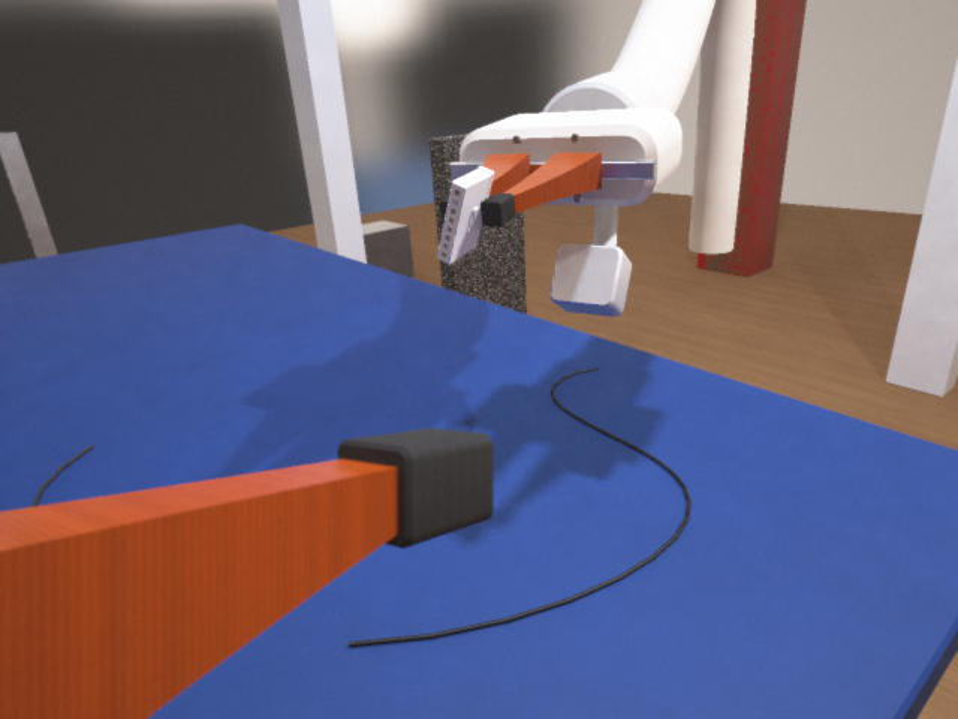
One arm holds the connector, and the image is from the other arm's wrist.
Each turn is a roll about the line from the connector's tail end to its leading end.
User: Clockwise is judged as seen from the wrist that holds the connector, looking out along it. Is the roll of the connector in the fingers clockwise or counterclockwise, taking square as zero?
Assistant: counterclockwise
